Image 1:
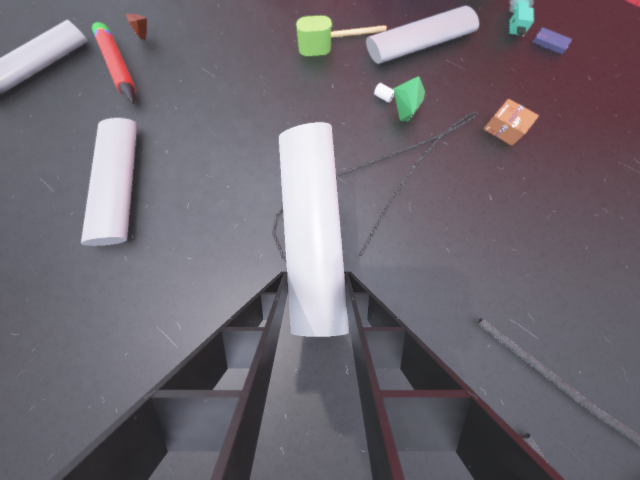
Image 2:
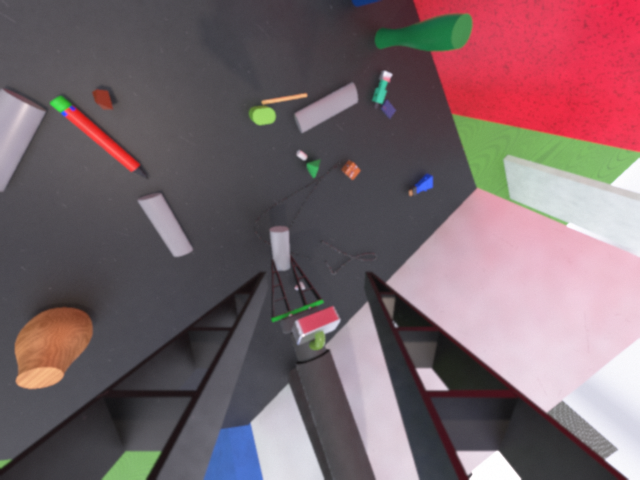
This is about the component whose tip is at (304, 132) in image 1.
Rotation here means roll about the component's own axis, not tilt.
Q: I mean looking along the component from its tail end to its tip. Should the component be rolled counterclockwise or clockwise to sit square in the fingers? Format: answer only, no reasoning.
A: Clockwise
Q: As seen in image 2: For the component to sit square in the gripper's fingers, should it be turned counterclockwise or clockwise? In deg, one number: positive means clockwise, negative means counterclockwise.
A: -19
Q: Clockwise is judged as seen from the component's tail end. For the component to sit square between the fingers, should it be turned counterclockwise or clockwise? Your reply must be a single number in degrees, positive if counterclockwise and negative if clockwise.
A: -19
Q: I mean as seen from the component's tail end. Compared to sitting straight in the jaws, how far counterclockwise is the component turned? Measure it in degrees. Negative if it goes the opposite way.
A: +19
